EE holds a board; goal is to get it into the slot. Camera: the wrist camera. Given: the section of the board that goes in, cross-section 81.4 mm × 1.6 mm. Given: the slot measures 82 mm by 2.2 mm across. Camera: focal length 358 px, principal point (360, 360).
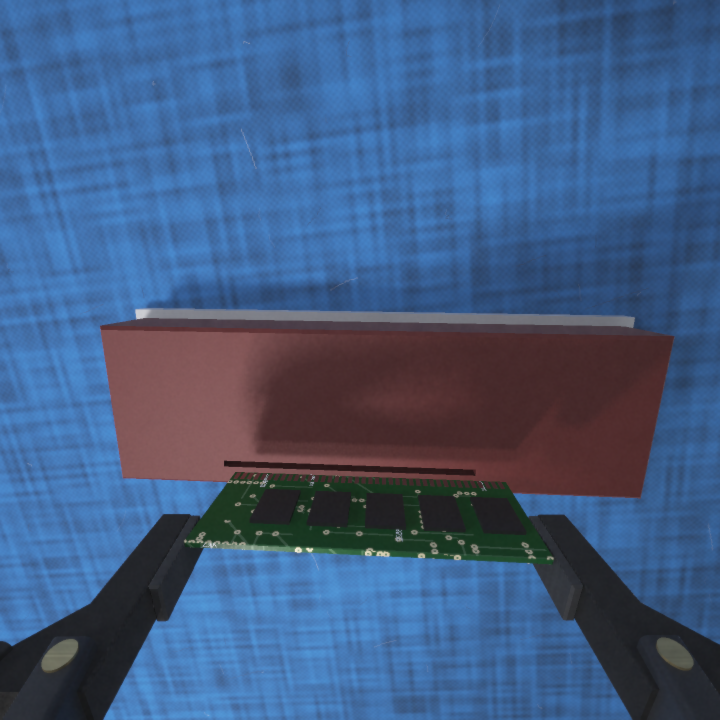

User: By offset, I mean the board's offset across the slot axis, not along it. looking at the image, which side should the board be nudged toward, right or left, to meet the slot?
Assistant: left
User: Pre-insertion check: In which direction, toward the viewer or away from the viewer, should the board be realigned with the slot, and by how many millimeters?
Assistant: Away from the viewer, 1.6 mm
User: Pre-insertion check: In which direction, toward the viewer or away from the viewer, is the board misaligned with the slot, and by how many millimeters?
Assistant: Toward the viewer, 1.6 mm
